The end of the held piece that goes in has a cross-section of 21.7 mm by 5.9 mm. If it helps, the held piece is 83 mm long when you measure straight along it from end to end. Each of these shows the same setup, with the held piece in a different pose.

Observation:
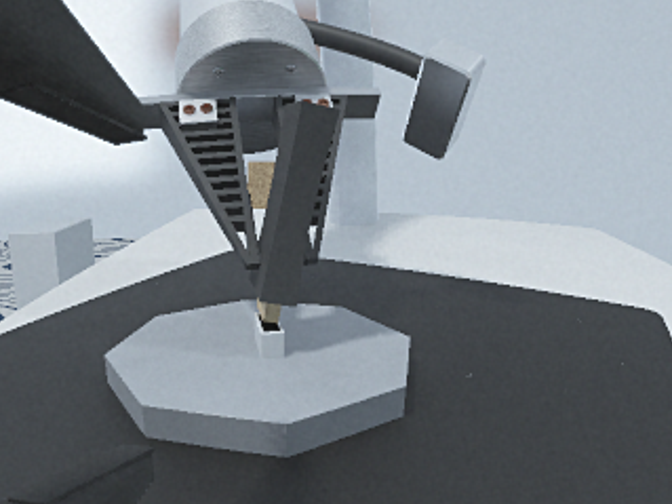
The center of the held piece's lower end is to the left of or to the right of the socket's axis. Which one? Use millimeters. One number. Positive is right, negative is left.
-1

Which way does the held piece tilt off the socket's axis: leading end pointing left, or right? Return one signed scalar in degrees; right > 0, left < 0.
-11.4

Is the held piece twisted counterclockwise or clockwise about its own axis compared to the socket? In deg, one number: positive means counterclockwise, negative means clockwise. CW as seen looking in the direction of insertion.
+0.9
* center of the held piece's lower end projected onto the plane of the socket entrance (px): (266, 317)

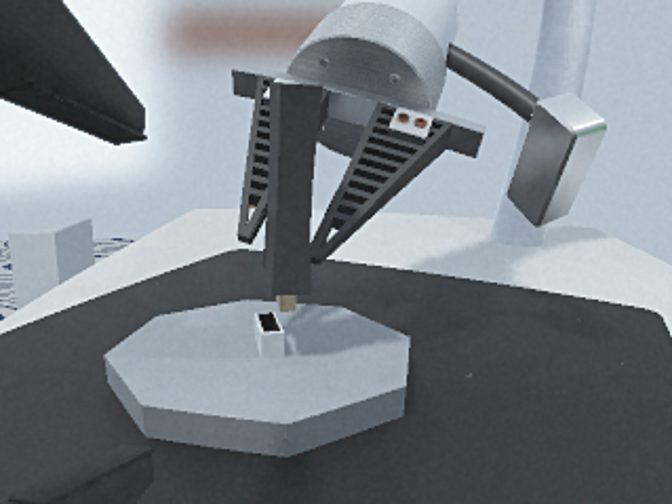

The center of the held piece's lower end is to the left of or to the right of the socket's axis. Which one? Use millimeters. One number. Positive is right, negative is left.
+6

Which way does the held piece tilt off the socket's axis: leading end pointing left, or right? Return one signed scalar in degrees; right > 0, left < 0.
-1.9

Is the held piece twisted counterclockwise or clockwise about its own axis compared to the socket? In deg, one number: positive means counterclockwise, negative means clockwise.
-1.4
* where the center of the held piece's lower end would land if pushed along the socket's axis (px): (283, 320)

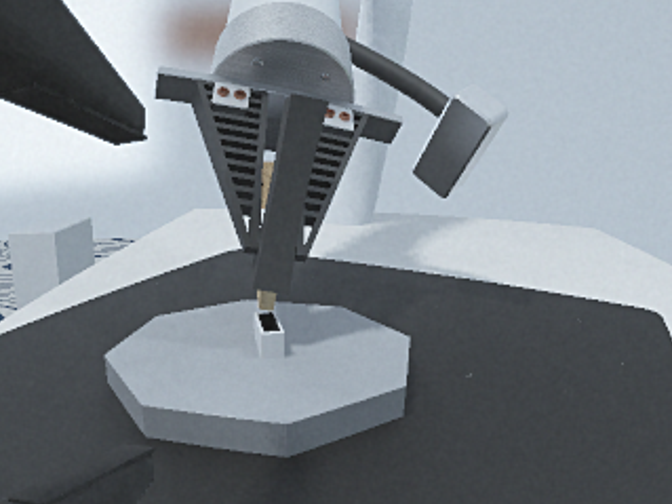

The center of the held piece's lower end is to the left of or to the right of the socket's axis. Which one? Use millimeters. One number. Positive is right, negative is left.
-1

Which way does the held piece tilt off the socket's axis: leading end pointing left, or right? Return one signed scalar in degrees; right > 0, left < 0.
-10.7

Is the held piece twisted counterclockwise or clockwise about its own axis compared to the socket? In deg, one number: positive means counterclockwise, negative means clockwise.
-4.9
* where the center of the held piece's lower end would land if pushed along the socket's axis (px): (264, 312)

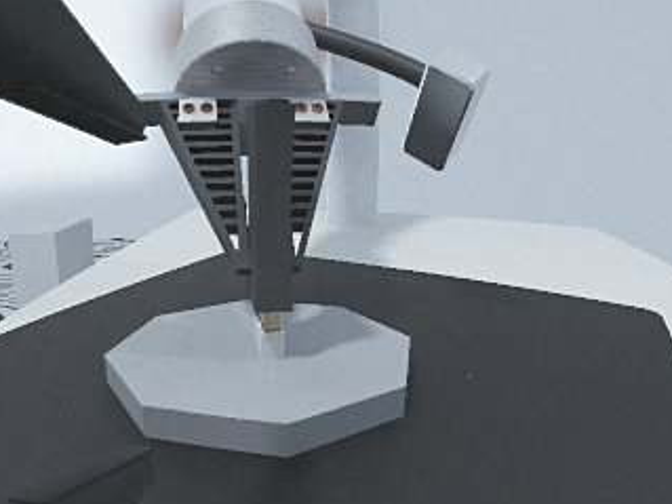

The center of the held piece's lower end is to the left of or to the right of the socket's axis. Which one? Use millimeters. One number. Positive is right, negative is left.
0

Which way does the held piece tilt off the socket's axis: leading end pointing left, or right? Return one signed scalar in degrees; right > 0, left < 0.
0.0

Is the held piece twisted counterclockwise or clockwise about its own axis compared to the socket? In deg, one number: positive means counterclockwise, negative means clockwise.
0.0
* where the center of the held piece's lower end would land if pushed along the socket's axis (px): (268, 321)

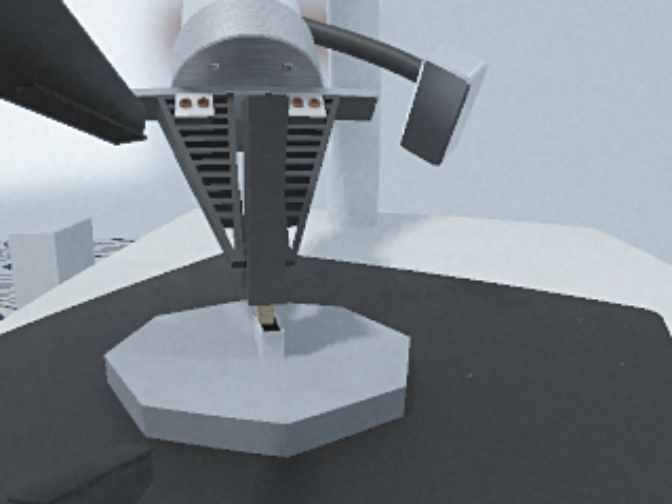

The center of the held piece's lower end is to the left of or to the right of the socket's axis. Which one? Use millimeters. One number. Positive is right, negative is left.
-2

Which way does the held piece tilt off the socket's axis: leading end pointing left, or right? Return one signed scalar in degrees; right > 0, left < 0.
0.0

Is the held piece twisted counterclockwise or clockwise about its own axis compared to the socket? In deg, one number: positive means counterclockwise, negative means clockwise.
-0.4
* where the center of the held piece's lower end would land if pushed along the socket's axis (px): (263, 321)

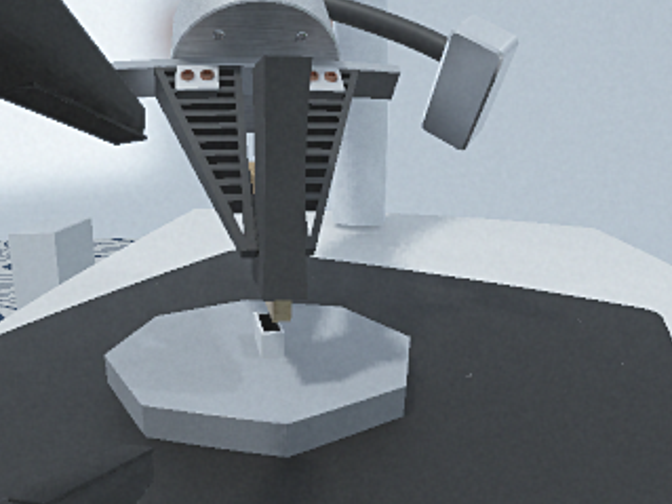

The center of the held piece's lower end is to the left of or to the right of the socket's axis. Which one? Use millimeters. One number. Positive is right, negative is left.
+3

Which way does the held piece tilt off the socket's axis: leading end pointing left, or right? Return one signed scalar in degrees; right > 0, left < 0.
0.0

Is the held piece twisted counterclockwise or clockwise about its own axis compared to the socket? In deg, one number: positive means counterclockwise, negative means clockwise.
+0.1
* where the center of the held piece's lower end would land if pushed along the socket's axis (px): (277, 346)

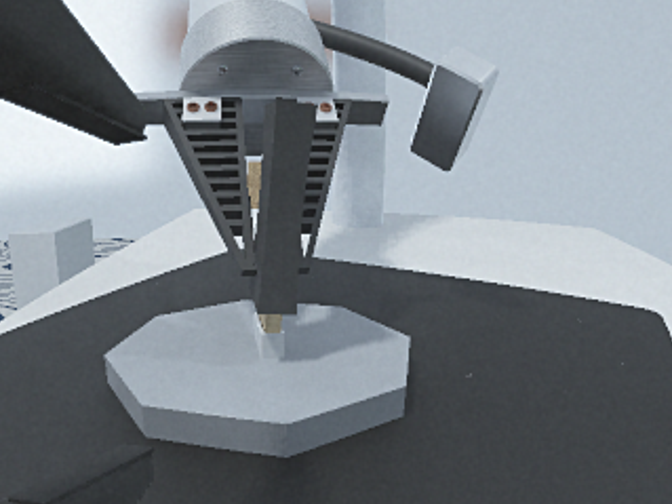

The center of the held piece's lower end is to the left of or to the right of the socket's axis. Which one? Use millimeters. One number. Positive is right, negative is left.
0

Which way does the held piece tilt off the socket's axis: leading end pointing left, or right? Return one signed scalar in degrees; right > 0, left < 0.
-4.8

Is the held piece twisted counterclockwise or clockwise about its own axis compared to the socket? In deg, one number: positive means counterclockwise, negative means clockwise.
-0.4
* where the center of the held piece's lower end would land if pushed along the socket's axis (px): (269, 324)

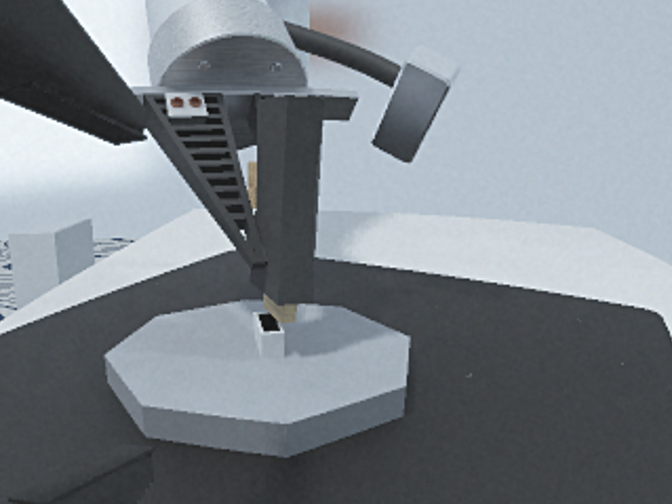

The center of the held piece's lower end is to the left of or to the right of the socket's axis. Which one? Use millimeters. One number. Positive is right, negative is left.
+4

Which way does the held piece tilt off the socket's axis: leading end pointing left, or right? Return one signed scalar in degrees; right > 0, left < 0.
-2.1

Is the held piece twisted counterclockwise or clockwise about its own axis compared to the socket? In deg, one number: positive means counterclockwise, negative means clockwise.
+11.3
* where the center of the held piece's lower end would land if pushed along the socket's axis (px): (278, 321)
